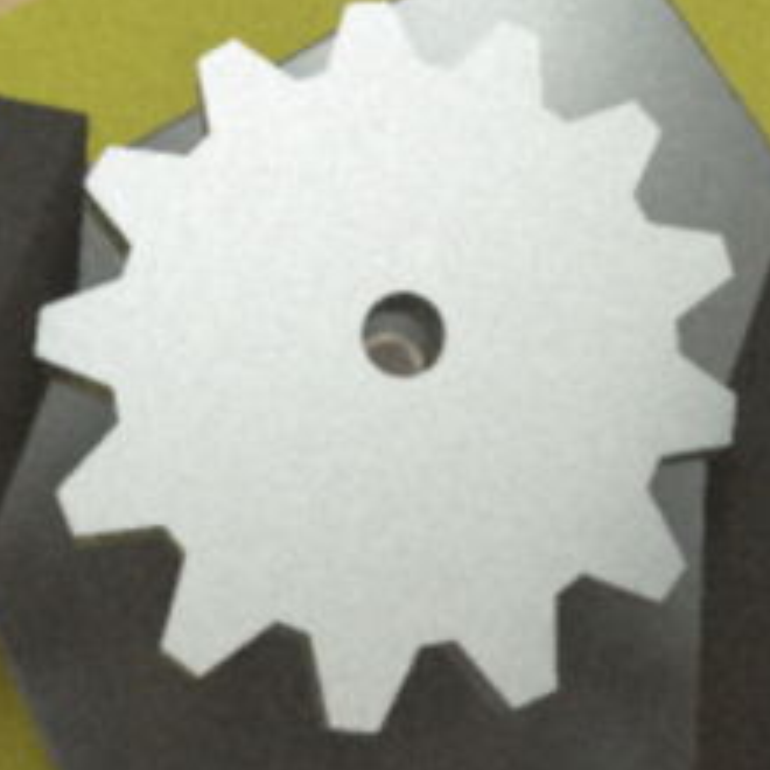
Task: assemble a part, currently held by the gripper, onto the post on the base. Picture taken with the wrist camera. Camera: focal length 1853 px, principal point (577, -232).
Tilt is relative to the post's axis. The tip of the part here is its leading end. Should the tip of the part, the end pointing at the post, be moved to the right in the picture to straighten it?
Yes
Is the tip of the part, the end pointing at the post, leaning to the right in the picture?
No
